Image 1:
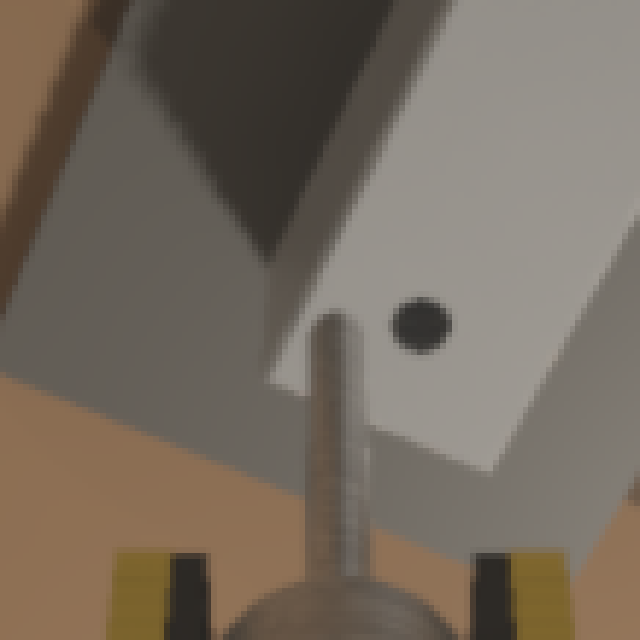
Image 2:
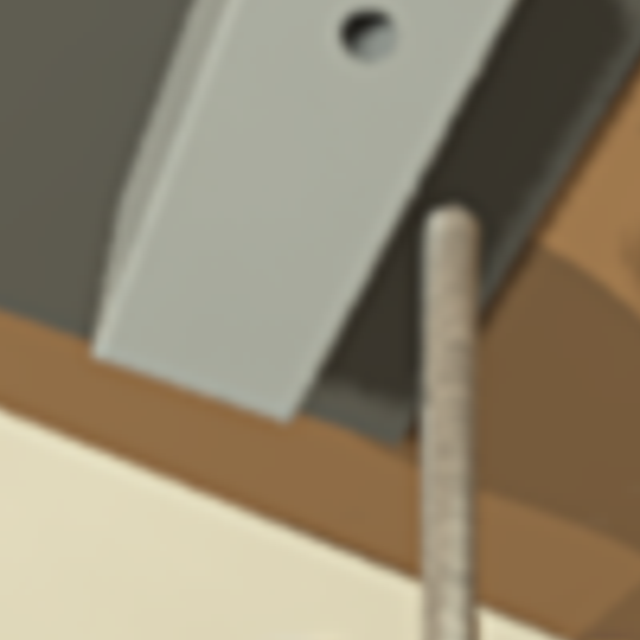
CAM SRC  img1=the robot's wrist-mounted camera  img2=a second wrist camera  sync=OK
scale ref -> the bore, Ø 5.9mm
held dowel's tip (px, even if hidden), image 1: [336, 335]
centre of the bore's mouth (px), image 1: [421, 326]
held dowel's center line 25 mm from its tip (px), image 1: [337, 447]
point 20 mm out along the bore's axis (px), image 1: [430, 413]
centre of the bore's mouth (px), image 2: [368, 35]
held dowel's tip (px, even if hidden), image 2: [451, 224]
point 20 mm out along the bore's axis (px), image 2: [361, 158]
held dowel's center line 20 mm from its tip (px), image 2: [450, 374]
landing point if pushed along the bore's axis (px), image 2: [452, 103]
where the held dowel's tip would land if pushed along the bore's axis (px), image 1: [335, 253]
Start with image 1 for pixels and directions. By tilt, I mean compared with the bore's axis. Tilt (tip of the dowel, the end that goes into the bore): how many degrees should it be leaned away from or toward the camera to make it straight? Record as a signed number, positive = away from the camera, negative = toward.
-3°
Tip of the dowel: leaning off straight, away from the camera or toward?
Away
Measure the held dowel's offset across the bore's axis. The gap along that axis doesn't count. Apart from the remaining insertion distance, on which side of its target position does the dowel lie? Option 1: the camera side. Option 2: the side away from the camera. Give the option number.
1
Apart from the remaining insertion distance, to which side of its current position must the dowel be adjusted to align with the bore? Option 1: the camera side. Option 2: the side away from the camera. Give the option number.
2
